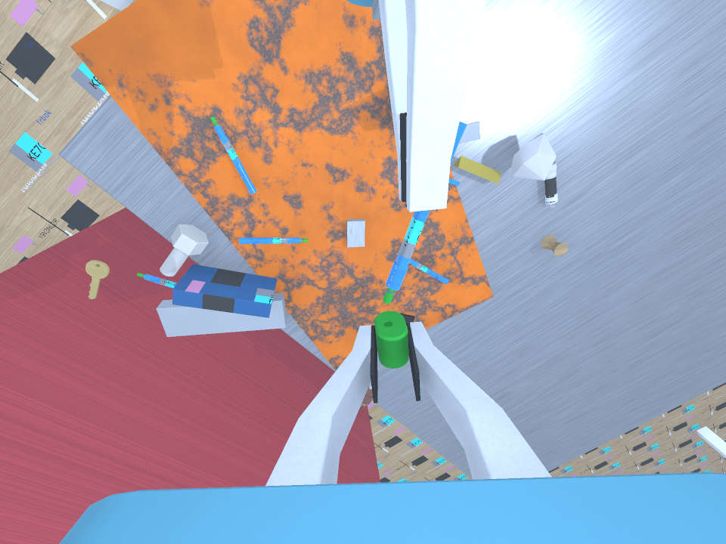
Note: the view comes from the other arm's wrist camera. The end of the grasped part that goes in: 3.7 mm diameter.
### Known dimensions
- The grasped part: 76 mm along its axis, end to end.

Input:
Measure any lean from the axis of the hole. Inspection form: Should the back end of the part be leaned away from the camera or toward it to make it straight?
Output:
The back end should be leaned 3° toward the camera.
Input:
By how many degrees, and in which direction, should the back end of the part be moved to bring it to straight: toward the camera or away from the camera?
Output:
3°, toward the camera
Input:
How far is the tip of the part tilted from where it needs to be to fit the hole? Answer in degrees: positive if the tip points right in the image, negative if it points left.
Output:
-23°
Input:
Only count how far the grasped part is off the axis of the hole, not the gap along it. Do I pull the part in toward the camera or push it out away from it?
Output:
Pull it in toward the camera, 10.3 mm.
